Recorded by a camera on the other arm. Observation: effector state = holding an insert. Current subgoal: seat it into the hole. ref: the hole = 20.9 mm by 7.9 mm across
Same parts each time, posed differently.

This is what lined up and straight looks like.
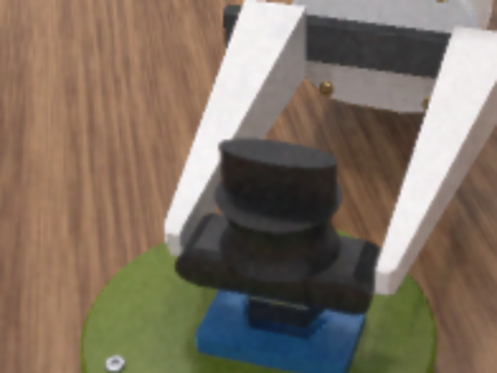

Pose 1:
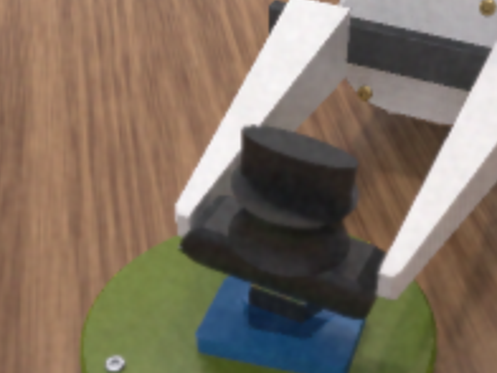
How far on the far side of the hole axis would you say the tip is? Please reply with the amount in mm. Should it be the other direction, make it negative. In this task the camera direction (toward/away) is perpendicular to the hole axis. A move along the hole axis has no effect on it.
0.2
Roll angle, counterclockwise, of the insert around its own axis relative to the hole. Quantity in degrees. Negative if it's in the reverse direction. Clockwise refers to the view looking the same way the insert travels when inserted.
-6.4
